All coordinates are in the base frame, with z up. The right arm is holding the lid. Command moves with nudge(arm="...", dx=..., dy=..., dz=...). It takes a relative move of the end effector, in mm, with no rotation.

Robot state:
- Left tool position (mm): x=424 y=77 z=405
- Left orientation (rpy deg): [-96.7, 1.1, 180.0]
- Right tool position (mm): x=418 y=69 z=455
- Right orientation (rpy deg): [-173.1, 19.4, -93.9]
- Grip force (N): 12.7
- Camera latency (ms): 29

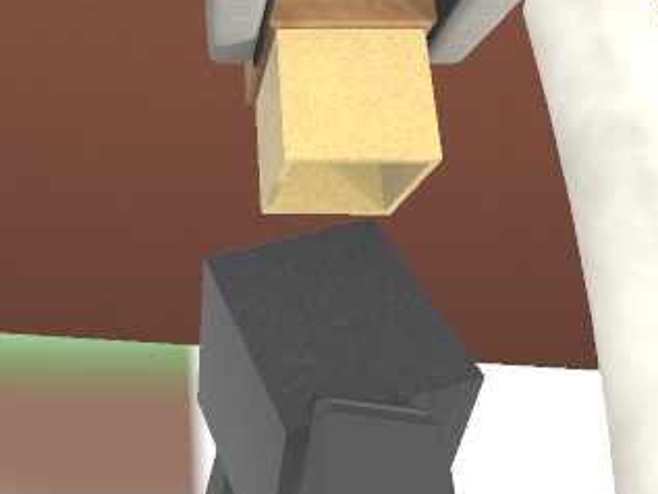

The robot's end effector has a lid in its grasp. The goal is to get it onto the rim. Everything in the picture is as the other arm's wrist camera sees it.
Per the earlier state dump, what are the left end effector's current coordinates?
x=424 y=77 z=405
